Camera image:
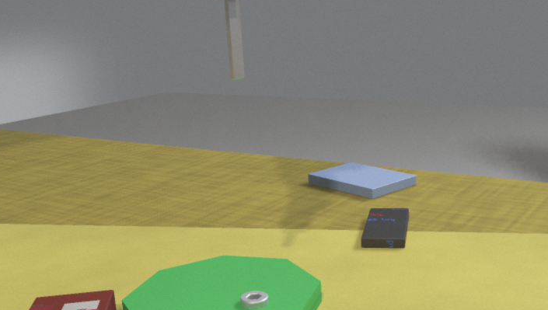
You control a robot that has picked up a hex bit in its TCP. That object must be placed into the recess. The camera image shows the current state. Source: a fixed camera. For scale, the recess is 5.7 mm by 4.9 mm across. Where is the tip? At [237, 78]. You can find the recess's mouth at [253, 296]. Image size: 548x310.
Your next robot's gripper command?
It's lined up and straight, so slide it straight in.
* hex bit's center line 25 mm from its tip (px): [232, 6]
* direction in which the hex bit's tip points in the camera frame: [0.05, 0.97, 0.24]
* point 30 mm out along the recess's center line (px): [248, 222]
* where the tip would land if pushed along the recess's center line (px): [253, 296]
